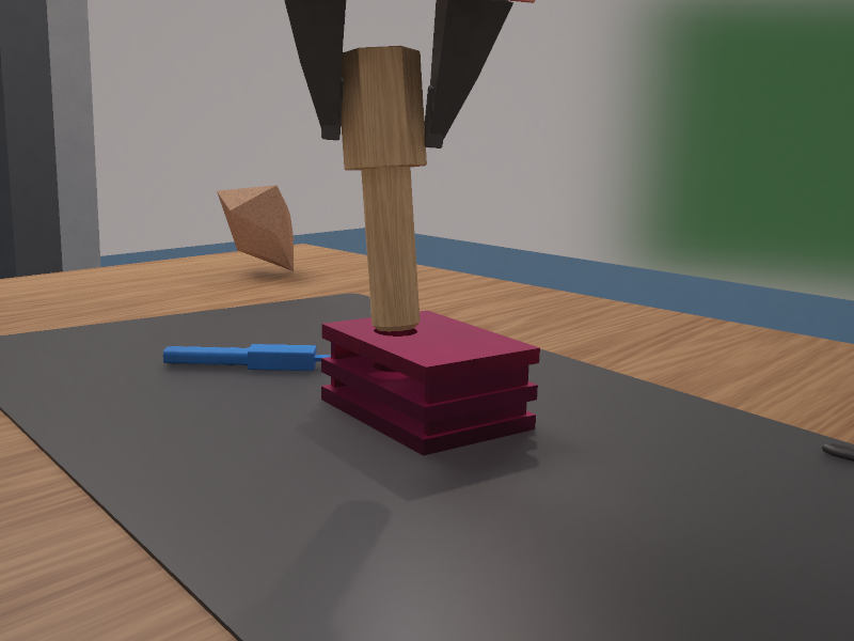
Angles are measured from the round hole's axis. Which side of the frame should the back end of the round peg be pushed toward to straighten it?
Right
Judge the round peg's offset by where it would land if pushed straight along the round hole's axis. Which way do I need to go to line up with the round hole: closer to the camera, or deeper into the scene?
Deeper into the scene.
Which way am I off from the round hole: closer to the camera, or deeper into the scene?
Closer to the camera.
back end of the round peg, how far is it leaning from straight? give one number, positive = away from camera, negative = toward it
+5°
